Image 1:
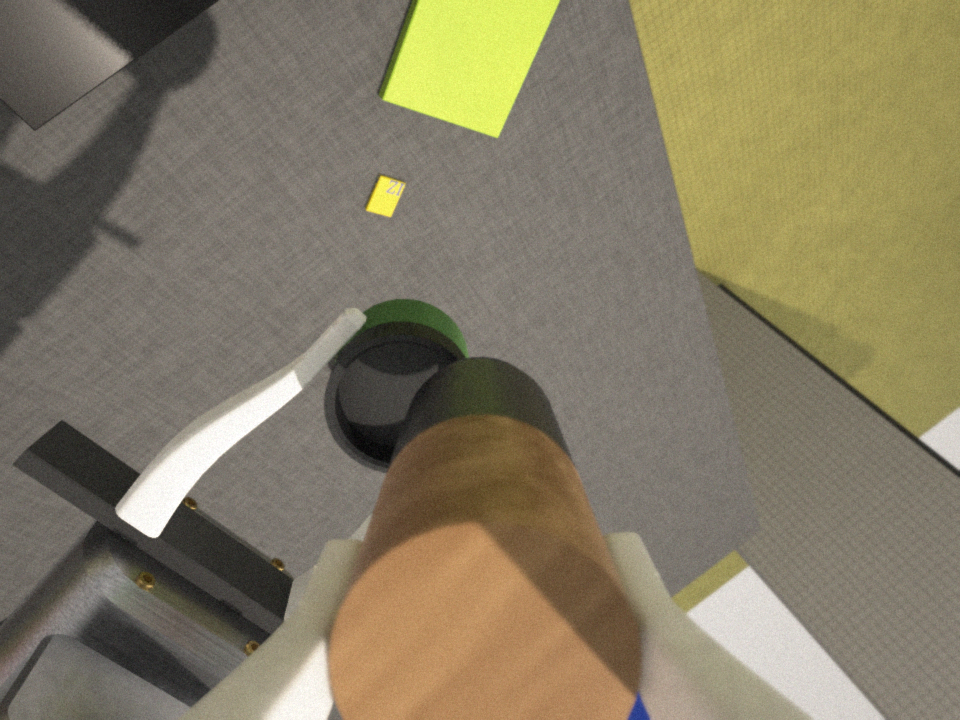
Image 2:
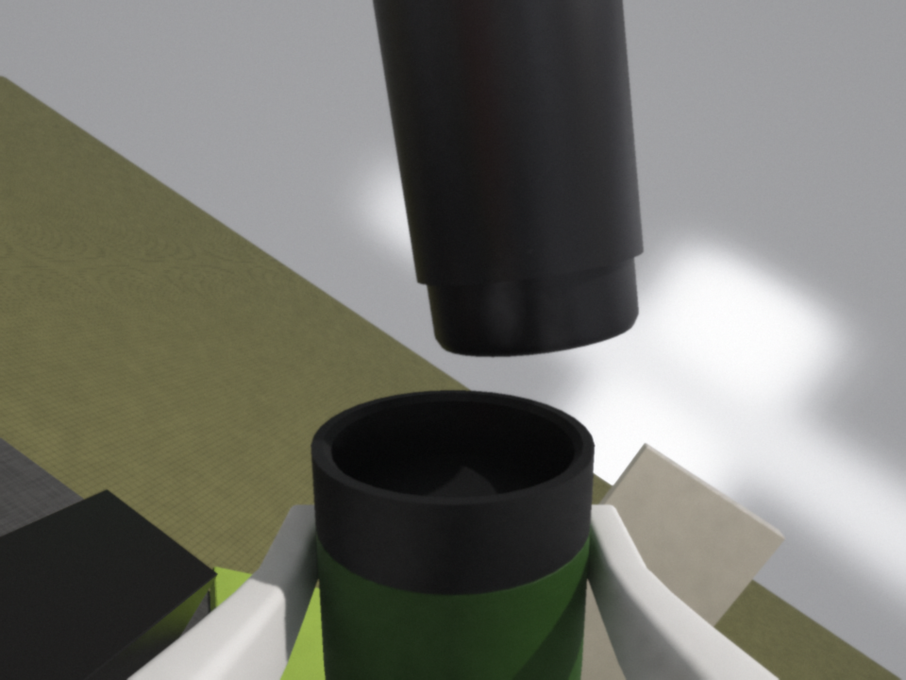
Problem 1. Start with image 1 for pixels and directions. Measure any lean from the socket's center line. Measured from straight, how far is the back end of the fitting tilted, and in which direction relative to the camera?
8°, toward the camera
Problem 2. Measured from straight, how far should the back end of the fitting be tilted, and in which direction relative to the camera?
8°, away from the camera
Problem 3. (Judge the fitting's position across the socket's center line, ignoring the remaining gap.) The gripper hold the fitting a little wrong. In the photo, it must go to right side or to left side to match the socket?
Left side
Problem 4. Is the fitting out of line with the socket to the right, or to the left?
right
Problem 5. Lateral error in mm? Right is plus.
18.8 mm
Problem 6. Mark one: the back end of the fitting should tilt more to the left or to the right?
right
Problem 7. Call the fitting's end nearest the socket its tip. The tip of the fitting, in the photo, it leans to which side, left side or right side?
right
